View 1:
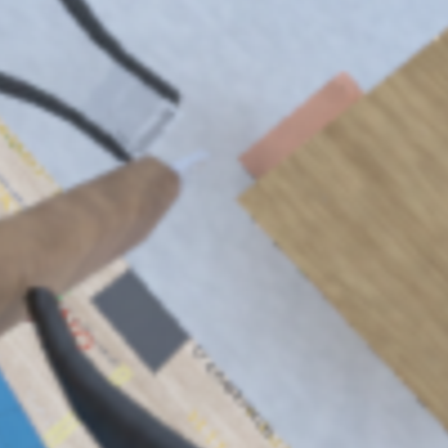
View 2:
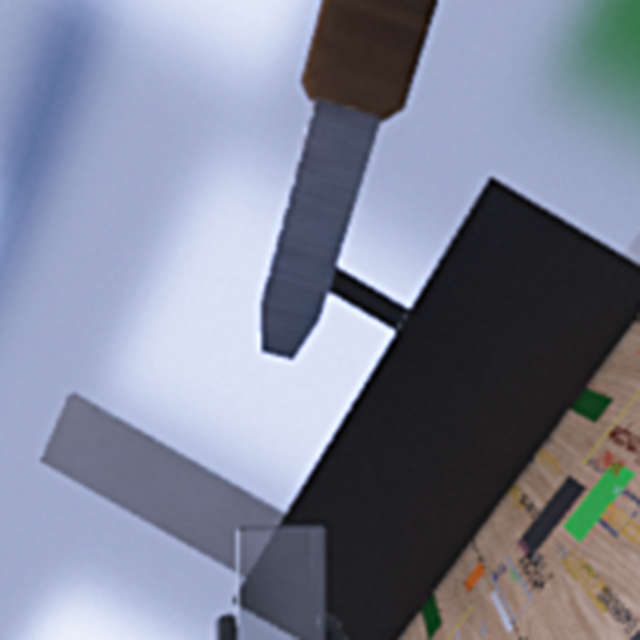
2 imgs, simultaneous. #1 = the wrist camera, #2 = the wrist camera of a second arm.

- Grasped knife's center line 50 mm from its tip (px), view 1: [124, 209]
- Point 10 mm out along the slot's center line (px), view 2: [279, 473]
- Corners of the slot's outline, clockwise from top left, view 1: [166, 107], [176, 114], [142, 155], [132, 148]
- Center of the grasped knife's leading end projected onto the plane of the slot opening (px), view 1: [160, 136]
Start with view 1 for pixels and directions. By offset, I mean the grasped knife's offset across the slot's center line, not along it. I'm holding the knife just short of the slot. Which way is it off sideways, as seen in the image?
Right.
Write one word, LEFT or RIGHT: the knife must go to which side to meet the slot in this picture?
LEFT
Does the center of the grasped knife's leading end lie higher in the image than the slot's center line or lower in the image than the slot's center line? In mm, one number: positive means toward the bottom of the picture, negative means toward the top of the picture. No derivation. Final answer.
1.1
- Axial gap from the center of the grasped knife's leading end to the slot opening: 32.1 mm
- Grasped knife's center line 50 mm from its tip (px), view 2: [369, 34]
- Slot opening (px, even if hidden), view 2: [279, 528]
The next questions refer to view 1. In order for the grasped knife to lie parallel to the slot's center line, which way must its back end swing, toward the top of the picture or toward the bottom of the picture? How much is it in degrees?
Down, 3.4°
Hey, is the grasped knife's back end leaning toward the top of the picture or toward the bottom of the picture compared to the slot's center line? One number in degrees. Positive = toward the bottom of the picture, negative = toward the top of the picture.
-3.4
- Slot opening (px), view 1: [154, 131]
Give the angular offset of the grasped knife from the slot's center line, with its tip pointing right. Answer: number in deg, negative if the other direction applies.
30.8
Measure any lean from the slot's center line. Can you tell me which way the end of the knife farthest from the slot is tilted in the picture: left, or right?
Left
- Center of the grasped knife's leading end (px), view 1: [199, 168]
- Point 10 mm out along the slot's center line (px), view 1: [164, 140]
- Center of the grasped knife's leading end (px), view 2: [276, 356]
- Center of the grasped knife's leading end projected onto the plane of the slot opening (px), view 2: [277, 529]
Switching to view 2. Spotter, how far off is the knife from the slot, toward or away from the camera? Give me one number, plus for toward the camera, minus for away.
-2.0 mm
